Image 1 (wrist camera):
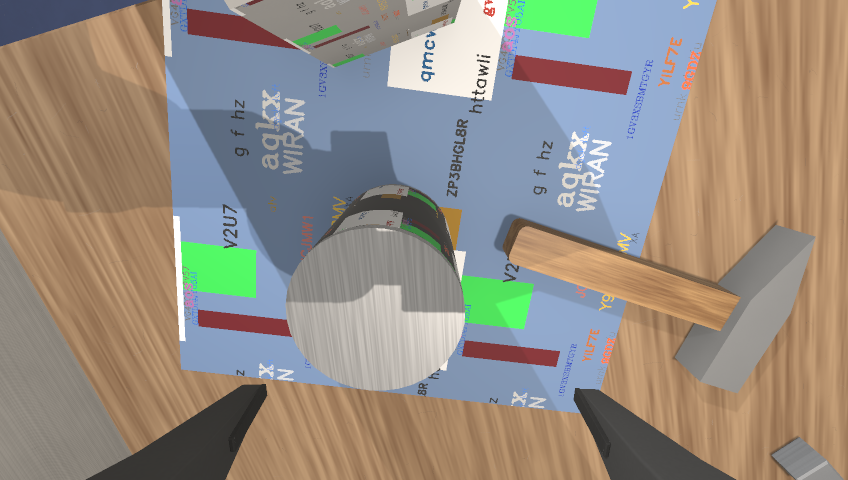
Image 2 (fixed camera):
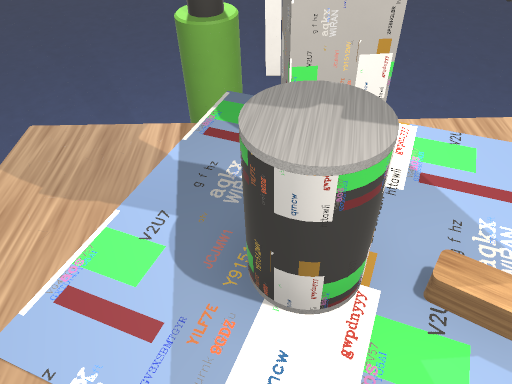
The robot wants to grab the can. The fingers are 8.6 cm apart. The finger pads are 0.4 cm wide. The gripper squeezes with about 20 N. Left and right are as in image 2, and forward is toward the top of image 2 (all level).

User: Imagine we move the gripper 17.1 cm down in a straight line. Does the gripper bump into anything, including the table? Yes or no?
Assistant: Yes
